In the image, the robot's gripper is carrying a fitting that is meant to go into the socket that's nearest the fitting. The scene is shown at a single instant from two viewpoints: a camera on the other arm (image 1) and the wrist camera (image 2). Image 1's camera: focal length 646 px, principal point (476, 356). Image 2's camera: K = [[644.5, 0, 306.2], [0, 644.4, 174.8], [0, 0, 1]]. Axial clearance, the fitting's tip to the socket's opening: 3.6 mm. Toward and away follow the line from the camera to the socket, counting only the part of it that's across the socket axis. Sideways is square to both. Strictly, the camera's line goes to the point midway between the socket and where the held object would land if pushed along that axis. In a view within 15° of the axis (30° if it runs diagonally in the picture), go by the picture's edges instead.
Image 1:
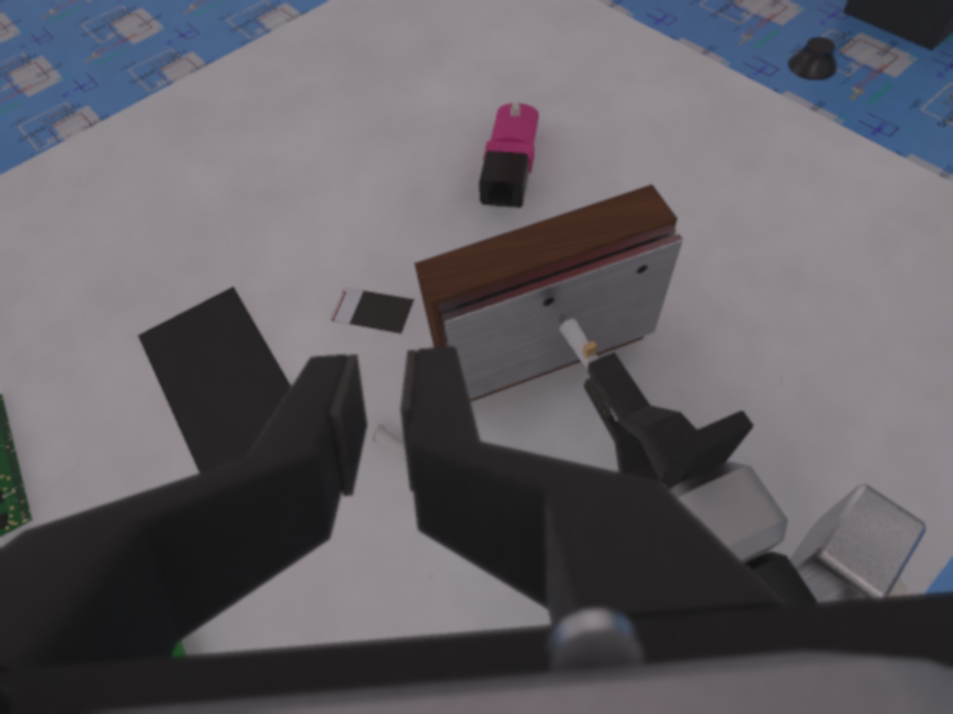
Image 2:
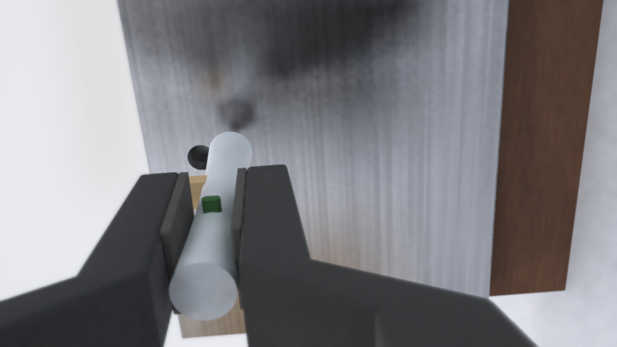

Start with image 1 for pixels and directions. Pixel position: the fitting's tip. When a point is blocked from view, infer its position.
(561, 314)
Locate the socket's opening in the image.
(548, 302)
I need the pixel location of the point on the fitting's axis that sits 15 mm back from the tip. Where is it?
(578, 341)
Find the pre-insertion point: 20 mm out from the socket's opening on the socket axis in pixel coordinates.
(568, 339)
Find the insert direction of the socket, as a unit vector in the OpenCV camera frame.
[-0.35, -0.79, 0.50]
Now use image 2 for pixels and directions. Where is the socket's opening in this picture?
(201, 157)
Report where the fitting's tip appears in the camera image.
(232, 140)
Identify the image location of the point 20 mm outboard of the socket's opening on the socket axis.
(188, 205)
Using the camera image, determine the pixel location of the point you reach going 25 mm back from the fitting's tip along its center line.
(222, 194)
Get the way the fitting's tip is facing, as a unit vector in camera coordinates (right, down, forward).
[-0.04, -0.38, 0.92]
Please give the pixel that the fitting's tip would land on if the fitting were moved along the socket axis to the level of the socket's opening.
(233, 133)
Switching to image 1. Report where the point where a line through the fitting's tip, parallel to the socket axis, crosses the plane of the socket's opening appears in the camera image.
(557, 308)
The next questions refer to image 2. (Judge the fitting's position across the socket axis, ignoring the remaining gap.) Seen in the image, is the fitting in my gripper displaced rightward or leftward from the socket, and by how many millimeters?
Rightward, 5 mm
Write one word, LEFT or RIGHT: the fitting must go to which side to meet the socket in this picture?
LEFT
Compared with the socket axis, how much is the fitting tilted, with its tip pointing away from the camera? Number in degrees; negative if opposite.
3
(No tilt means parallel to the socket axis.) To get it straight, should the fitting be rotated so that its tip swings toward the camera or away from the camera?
Toward the camera
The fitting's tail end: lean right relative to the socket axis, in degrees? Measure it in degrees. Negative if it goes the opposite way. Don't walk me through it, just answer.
-1
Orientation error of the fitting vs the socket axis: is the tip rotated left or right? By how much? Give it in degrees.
Right, 1°
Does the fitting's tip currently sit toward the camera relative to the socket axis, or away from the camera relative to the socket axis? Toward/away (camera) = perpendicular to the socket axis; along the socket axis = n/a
Toward
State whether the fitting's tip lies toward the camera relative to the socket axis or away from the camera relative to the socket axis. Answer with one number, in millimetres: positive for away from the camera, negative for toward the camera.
-7
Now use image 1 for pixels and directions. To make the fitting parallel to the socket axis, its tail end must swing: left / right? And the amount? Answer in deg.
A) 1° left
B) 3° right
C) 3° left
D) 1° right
C
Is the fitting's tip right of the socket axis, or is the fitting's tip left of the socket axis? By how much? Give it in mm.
Right, 2 mm
